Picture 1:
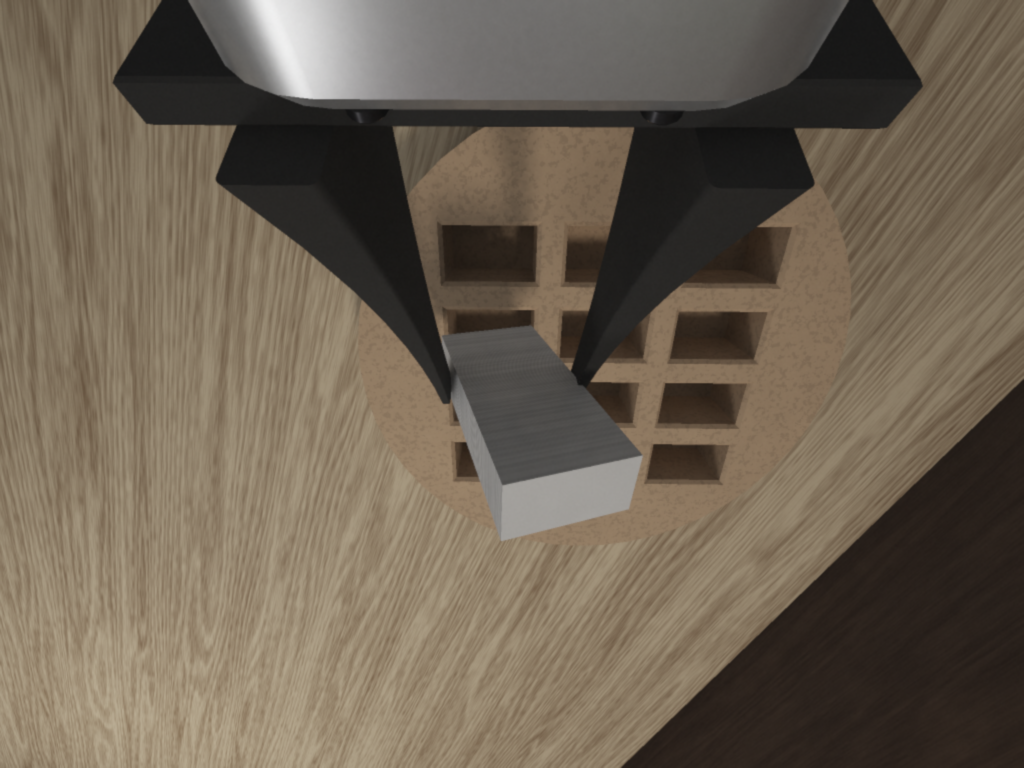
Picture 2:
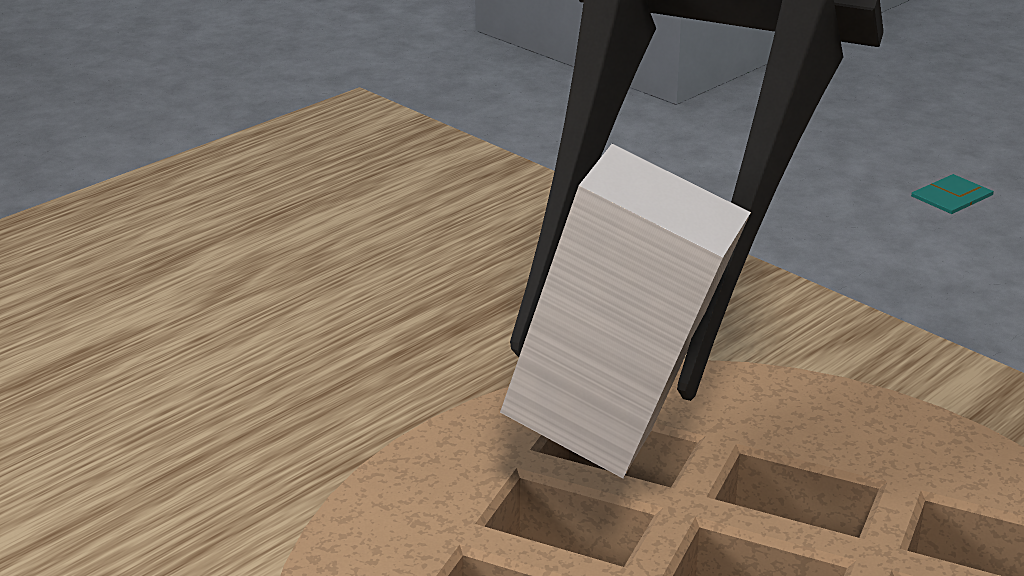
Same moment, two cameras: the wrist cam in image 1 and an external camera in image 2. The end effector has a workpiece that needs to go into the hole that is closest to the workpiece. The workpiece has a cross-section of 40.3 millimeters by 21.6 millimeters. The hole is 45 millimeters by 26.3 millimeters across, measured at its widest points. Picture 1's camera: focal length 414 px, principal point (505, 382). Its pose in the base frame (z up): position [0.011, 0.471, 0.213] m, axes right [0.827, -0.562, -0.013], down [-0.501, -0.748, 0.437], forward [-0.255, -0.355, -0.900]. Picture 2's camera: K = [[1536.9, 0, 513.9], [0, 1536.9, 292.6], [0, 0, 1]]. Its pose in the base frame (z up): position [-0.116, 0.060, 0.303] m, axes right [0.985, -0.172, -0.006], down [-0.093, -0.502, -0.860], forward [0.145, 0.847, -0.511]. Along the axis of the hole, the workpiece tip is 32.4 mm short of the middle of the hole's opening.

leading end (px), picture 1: (487, 352)
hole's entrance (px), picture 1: (490, 335)
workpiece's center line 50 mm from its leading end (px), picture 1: (525, 417)
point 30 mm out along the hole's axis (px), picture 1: (487, 357)
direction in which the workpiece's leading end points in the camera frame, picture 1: [-0.30, -0.51, 0.81]
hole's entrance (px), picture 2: (569, 515)
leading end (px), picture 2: (576, 422)
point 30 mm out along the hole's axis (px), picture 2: (571, 435)
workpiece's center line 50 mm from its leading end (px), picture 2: (623, 304)
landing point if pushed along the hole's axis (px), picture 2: (574, 509)
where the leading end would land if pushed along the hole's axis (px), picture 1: (491, 329)

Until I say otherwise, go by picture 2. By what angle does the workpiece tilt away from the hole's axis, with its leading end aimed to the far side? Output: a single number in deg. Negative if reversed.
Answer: 13

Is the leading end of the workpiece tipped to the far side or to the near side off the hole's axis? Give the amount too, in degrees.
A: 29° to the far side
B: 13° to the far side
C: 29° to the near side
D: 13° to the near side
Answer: B

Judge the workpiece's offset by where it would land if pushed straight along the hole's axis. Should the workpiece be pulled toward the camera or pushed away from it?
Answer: pulled

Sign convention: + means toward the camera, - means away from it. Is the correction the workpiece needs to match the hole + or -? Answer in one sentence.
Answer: The correction is +.

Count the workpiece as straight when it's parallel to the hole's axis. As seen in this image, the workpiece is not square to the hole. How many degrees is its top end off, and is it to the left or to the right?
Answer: 14 degrees, to the right

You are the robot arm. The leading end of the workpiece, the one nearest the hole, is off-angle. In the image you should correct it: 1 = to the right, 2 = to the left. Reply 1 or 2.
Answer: 1

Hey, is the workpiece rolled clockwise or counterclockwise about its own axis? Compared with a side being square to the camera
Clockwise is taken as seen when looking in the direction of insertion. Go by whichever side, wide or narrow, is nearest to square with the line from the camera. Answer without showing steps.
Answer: clockwise

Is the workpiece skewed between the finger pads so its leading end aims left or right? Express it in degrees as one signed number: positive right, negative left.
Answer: -18
